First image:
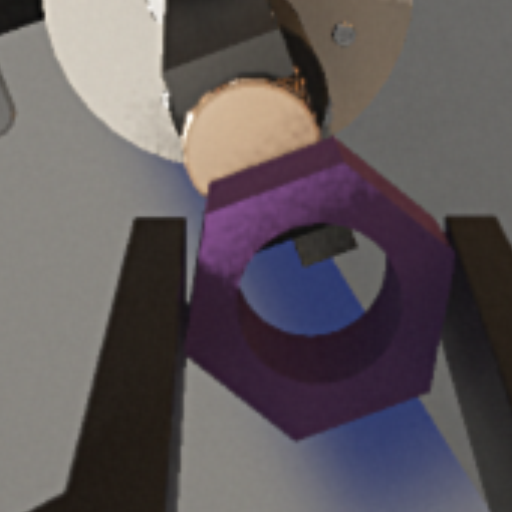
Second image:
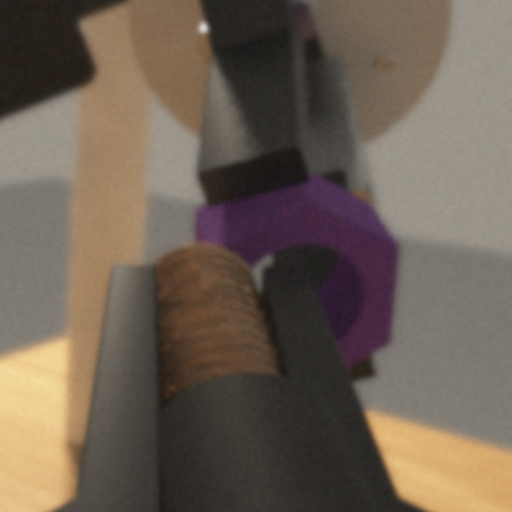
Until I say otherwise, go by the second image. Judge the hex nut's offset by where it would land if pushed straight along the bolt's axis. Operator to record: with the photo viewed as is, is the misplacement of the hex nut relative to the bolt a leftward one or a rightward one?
Rightward
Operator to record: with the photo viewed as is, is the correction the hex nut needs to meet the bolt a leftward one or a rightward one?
Leftward
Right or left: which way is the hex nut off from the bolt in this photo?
It's off to the right.
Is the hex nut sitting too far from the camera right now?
Yes
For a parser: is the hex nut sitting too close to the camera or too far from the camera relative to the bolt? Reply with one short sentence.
It is too far from the camera.
